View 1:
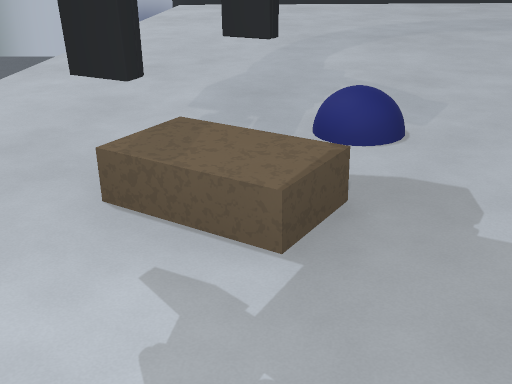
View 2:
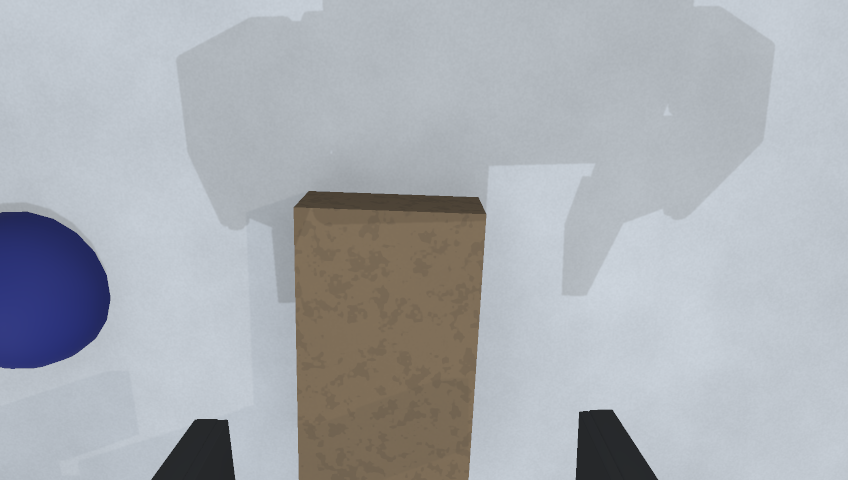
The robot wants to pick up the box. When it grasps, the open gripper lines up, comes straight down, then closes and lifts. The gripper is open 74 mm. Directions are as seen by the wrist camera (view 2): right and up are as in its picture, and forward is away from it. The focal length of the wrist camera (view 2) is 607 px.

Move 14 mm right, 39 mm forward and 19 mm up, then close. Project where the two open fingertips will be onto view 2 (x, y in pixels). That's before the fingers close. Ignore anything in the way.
(328, 342) and (592, 336)

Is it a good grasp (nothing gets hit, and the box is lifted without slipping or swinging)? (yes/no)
no
